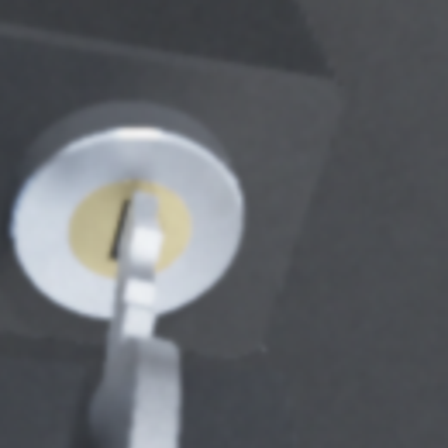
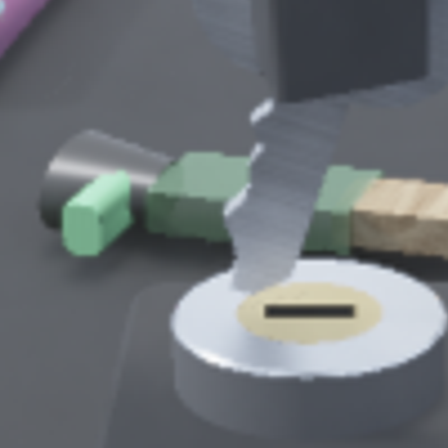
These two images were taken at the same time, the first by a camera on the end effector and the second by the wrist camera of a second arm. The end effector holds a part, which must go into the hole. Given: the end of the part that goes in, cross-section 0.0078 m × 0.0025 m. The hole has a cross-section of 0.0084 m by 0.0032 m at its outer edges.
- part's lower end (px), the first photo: (144, 200)
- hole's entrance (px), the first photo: (129, 231)
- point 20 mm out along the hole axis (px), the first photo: (151, 351)
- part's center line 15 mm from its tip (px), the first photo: (132, 316)
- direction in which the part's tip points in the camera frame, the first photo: [0.00, -0.59, 0.80]
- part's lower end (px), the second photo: (243, 285)
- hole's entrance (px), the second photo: (309, 312)
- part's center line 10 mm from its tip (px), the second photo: (272, 194)
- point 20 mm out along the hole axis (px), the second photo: (307, 108)
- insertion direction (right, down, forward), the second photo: [-0.01, 0.92, 0.40]
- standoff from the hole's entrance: 2.8 mm
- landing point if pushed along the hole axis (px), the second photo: (243, 312)
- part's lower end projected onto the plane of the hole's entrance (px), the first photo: (141, 186)

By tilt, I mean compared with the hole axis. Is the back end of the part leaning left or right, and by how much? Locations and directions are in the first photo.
Left, 12.9°

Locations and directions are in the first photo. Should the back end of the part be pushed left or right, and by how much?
Right, 12.9°

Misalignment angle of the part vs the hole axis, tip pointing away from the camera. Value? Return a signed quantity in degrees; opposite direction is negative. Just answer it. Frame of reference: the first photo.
-13.3

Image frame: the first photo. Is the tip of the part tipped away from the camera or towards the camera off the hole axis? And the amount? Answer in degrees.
13.3° towards

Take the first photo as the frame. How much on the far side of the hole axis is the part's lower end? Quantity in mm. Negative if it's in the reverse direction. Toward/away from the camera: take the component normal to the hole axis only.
-5.7

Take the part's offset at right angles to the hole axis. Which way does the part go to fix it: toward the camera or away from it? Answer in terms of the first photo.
Away from the camera, 5.7 mm.

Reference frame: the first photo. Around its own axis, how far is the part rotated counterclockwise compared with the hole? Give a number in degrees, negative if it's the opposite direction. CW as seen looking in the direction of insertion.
-3.0

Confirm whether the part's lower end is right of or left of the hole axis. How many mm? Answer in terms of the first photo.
2.2 mm right

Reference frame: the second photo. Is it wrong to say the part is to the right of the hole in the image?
Yes

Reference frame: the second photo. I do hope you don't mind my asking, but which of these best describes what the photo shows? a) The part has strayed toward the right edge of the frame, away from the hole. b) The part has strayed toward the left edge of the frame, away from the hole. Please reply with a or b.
b

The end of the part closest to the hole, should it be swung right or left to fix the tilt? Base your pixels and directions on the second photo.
It should be swung right.
